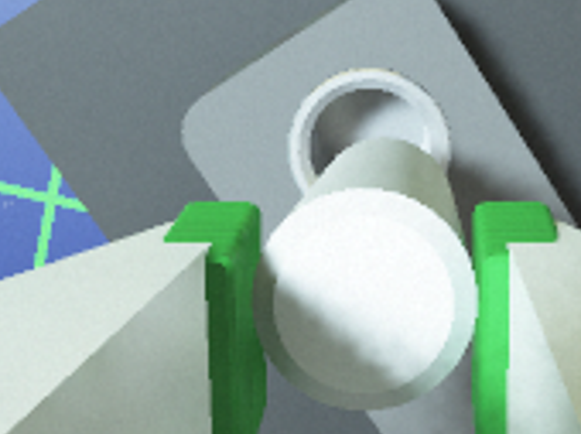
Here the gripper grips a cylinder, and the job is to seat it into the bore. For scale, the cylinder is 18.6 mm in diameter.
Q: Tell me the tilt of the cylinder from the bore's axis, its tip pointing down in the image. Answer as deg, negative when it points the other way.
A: +6
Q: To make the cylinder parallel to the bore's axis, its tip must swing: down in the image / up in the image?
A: Up
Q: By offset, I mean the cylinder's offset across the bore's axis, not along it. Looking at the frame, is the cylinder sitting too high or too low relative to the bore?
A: Too low
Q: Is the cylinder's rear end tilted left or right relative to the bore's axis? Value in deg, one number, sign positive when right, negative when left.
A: -1
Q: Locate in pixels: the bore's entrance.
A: (369, 150)
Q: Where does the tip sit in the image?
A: (385, 203)
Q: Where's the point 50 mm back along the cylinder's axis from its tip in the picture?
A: (374, 255)
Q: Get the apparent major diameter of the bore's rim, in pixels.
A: 123 px
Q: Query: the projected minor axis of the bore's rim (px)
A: 120 px
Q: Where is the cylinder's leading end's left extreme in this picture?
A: (332, 203)
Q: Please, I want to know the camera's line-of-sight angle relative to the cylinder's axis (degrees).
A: 6 deg
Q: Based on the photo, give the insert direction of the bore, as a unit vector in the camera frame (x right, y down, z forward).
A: [-0.03, -0.23, 0.97]
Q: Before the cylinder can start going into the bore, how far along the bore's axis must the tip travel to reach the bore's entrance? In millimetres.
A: Unclear from nearly end-on: about 18 to 40 mm. A look from the side would settle it.
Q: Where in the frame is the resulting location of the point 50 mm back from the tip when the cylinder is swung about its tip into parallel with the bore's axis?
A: (386, 302)
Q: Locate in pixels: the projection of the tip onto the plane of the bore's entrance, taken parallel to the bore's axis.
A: (384, 173)
